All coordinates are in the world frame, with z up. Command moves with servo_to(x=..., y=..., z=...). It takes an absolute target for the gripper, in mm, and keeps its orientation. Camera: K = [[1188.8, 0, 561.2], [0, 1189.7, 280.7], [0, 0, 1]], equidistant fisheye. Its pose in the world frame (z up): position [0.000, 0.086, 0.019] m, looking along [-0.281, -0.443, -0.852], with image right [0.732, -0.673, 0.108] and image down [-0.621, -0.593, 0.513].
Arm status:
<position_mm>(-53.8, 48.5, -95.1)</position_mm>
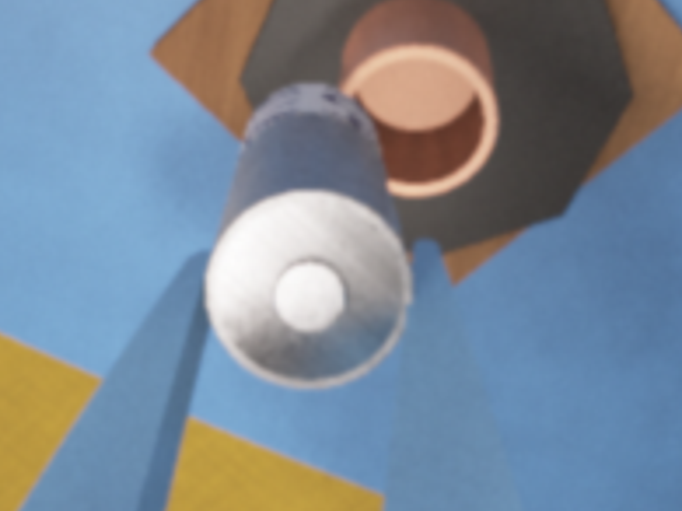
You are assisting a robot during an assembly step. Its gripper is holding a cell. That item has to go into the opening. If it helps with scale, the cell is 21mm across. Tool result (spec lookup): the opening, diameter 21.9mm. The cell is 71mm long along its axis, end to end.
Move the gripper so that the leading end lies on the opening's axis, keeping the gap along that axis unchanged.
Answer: servo_to(x=-39.9, y=39.0, z=-95.1)
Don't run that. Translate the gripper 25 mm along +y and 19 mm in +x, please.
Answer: servo_to(x=-34.8, y=73.5, z=-95.1)
